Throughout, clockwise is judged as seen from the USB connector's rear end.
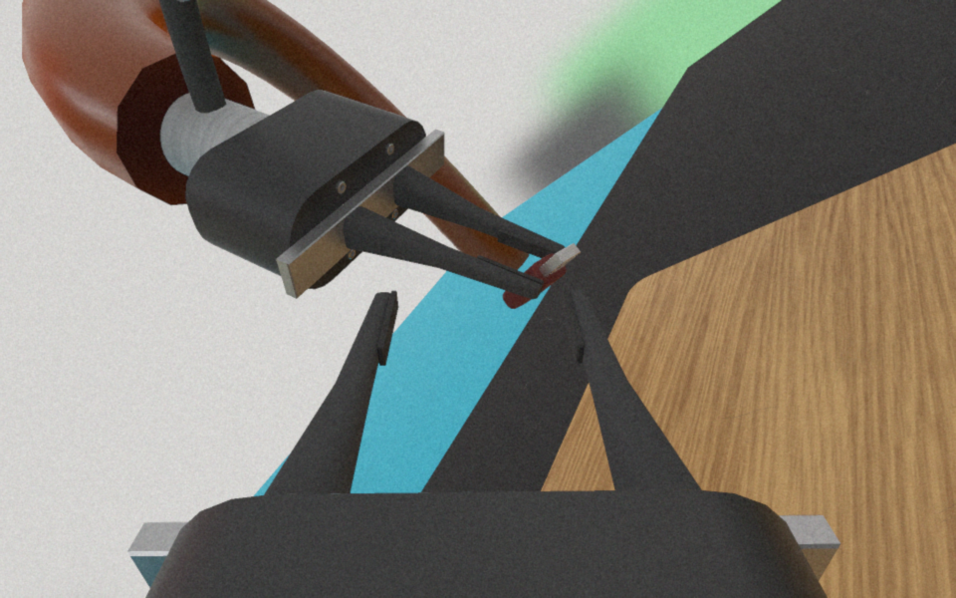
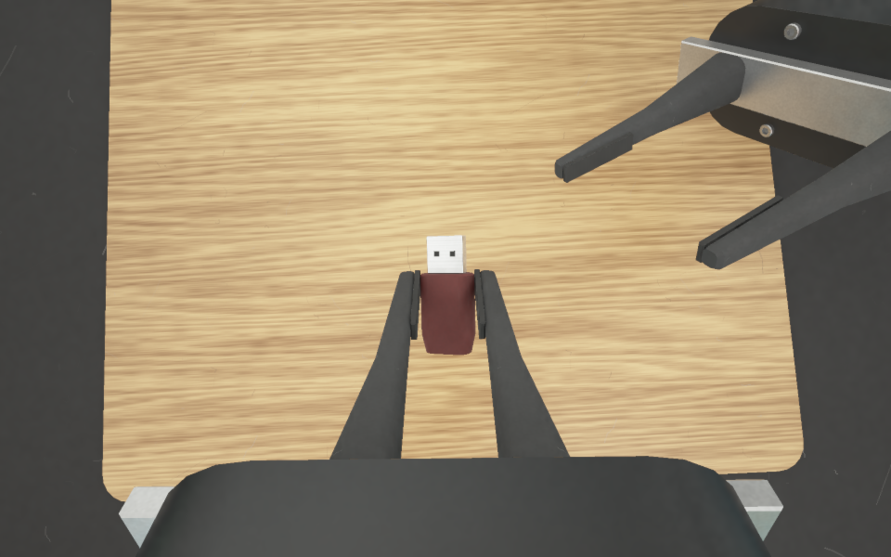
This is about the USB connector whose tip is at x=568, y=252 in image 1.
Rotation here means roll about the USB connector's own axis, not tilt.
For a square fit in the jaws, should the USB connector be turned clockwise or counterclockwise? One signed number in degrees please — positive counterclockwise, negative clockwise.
-18
